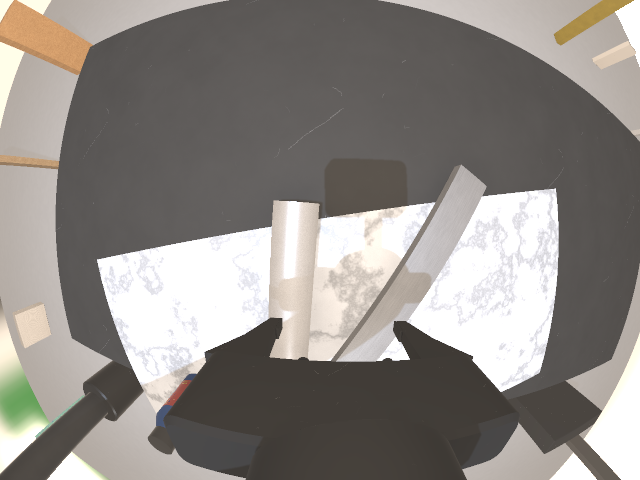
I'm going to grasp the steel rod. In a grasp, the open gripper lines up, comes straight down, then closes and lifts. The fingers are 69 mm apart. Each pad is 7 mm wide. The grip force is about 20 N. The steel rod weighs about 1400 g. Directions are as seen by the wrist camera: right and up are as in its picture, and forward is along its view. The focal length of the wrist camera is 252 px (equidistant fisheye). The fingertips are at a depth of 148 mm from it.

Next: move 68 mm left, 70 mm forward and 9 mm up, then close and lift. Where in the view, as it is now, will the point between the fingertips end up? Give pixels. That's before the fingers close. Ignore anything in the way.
(256, 289)

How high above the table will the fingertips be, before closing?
17 mm

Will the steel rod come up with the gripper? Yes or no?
No

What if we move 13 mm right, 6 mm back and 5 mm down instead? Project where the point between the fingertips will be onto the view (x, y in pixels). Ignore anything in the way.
(361, 335)

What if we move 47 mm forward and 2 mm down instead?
(334, 309)
